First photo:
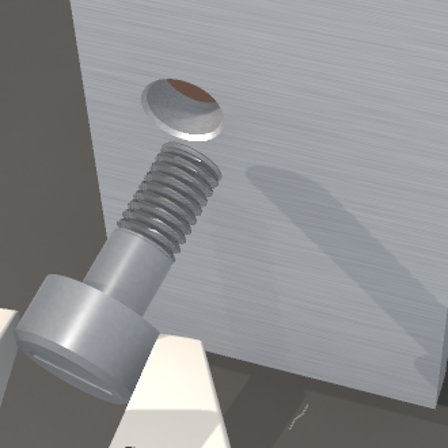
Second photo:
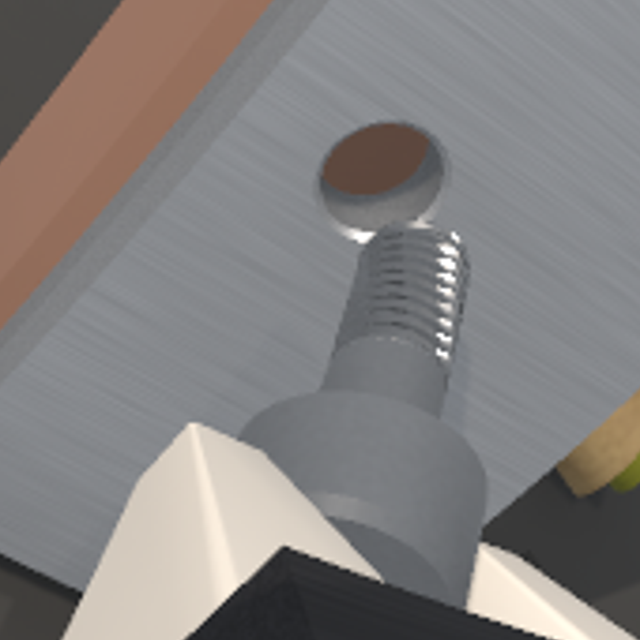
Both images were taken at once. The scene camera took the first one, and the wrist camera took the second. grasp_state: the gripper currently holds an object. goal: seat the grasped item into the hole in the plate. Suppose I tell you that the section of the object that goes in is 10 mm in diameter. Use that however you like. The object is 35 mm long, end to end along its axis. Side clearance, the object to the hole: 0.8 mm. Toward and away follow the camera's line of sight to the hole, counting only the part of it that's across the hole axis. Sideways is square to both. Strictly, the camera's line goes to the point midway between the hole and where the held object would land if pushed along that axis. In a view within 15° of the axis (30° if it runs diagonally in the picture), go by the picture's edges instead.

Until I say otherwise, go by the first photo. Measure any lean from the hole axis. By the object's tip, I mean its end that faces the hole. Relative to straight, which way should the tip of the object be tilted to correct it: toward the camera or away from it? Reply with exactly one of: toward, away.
away
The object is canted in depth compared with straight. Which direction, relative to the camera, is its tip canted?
Toward the camera
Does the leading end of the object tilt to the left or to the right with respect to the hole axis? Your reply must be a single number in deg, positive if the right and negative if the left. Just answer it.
+6
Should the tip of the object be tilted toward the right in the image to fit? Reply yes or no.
no
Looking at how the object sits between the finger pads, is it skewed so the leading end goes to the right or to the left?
right
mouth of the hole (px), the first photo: x=182, y=110
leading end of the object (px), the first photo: x=193, y=160
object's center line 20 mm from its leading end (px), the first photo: x=125, y=277
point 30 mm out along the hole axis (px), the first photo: x=110, y=270
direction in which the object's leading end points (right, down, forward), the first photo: [0.47, -0.84, 0.27]
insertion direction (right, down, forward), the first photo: [0.31, -0.77, 0.56]
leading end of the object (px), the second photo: x=416, y=261
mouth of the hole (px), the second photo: x=383, y=183
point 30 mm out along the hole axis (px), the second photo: x=449, y=404
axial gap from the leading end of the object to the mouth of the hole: 0.71 cm
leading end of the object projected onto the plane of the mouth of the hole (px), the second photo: x=402, y=217
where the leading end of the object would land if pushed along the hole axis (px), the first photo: x=209, y=124
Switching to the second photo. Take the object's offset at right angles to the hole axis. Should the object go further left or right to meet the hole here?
left
